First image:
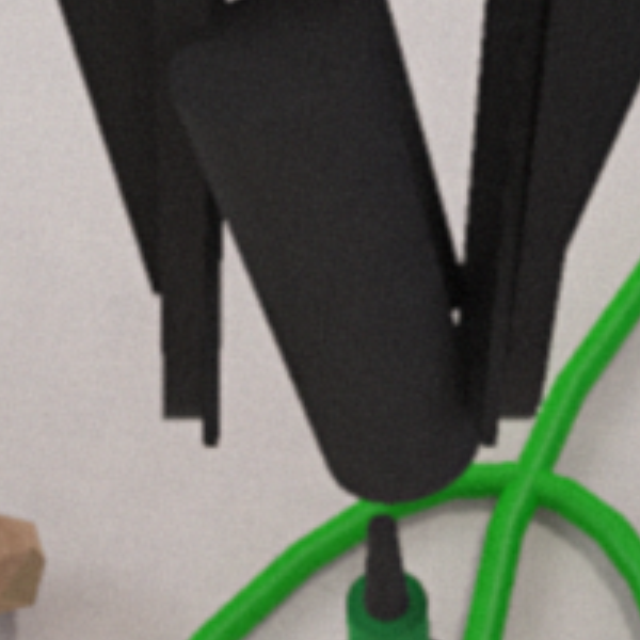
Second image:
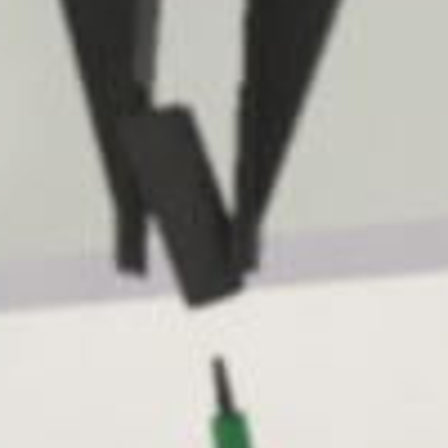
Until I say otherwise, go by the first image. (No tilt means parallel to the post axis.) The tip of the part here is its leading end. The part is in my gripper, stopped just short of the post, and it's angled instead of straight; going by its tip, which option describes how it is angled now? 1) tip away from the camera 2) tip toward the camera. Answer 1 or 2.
2
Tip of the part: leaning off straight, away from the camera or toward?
Toward
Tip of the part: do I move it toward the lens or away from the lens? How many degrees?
Away from the lens, 2°
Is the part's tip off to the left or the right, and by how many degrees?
The right, 10°
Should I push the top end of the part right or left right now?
Right
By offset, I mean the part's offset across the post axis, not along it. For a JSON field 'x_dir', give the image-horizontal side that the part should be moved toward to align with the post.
left
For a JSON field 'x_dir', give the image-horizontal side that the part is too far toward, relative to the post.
right
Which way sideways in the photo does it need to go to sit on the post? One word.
left
